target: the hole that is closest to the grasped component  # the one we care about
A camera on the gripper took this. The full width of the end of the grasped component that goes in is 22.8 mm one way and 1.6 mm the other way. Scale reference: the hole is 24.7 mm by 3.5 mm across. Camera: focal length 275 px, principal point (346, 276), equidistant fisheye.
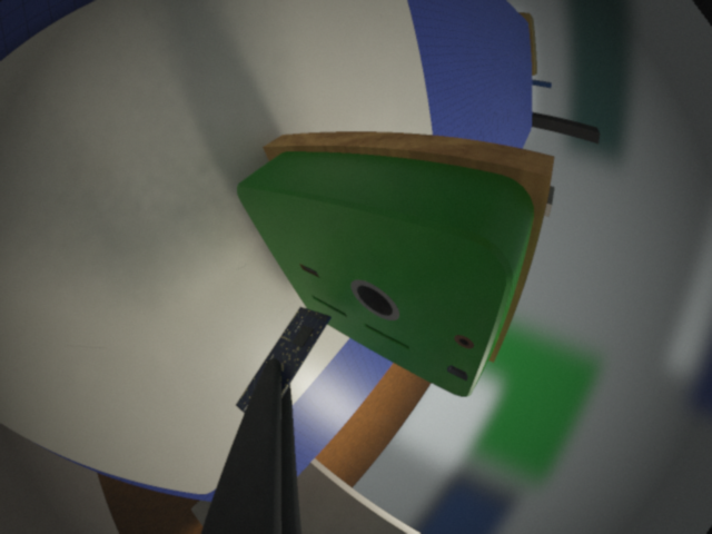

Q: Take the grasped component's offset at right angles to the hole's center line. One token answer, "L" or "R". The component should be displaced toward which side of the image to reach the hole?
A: R

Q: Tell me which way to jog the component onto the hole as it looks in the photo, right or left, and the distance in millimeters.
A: Right, 3 millimeters

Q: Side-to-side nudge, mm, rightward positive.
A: 3 mm

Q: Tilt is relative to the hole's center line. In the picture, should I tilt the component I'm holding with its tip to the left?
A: No

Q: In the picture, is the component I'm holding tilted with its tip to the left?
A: Yes

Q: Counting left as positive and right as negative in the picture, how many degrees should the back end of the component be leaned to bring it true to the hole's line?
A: 8°

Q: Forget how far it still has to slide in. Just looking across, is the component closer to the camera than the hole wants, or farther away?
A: farther away

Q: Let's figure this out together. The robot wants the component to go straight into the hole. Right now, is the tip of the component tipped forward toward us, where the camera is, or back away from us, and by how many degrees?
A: Back away from us, 3 degrees.

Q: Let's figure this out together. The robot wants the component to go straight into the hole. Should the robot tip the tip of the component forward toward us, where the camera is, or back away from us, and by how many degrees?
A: Forward toward us, 3 degrees.
